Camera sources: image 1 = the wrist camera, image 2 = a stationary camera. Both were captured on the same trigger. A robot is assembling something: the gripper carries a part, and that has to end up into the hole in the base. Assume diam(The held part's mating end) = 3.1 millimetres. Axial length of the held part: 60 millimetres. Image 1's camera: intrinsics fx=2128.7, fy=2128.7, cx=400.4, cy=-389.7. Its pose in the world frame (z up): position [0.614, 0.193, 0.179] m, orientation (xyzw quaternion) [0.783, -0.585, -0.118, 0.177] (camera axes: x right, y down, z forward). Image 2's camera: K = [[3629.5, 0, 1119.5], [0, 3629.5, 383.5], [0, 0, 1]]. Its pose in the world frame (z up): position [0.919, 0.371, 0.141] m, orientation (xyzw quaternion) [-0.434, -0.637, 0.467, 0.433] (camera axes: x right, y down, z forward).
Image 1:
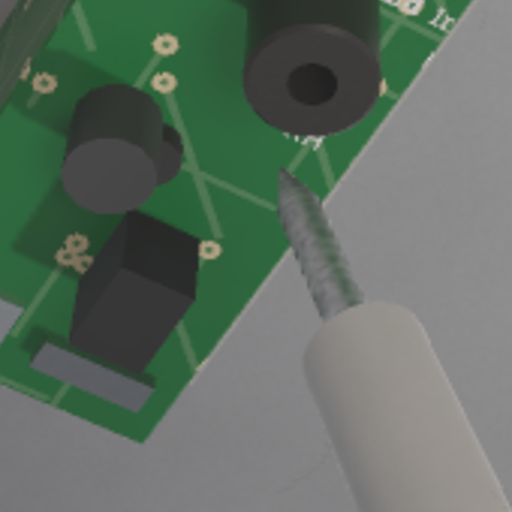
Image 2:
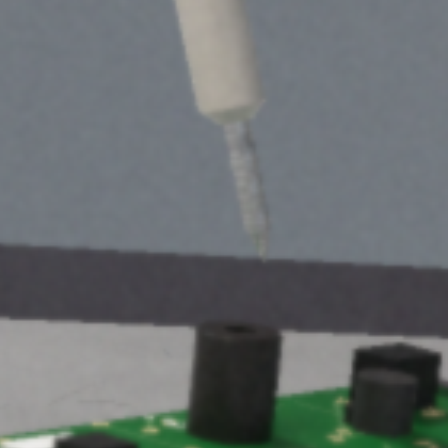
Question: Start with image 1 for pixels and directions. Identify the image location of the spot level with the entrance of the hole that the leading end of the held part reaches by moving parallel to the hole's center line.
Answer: (284, 93)

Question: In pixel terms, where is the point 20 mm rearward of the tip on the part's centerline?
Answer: (365, 358)

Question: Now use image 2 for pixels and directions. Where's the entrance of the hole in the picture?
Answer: (239, 329)

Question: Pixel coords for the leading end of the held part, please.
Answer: (265, 261)

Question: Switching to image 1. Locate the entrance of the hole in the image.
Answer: (312, 84)

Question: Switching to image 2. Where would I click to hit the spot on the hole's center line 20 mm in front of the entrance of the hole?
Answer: (256, 169)

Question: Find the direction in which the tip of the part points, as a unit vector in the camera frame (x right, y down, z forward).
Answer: [0.15, 0.96, 0.23]

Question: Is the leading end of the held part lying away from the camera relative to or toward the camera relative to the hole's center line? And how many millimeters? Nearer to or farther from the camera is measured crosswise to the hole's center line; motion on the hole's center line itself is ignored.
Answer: 0.4 mm away

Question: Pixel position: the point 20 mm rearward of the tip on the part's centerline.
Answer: (231, 101)

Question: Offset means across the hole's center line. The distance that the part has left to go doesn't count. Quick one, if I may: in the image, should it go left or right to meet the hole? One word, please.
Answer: left

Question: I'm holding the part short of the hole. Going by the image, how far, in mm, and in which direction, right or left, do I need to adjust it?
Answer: 2.2 mm, left

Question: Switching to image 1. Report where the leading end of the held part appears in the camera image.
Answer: (281, 169)

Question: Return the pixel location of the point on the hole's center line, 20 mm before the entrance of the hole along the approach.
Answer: (307, 269)

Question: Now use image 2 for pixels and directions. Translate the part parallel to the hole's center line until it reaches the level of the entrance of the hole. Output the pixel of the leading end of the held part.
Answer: (258, 330)

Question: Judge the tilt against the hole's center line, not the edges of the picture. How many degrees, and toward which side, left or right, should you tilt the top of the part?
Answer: 17 degrees, right
